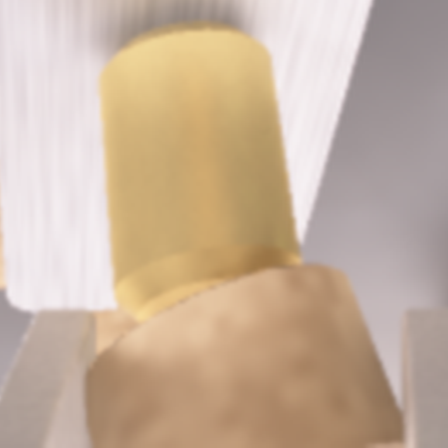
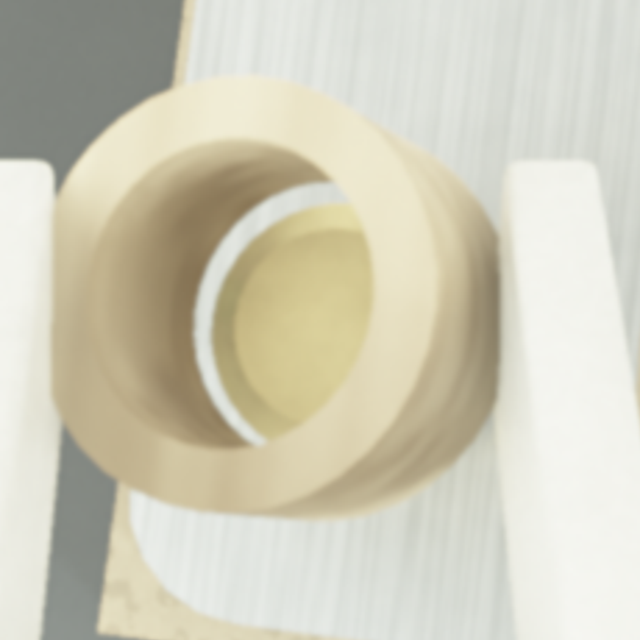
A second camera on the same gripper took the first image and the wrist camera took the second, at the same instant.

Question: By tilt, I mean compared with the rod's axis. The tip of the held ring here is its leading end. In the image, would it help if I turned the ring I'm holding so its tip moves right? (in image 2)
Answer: No
